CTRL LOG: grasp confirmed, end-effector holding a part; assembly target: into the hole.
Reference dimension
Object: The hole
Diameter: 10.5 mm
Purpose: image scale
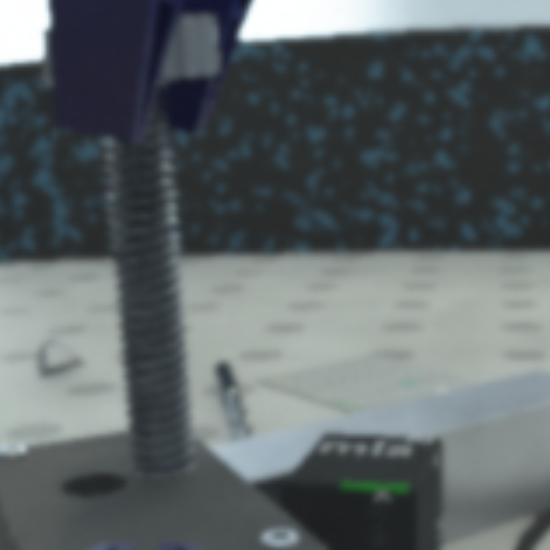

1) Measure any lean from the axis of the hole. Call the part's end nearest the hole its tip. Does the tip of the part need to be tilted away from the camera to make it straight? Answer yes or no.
no
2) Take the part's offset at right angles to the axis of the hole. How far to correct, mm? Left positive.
10.7 mm
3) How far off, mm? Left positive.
-10.7 mm
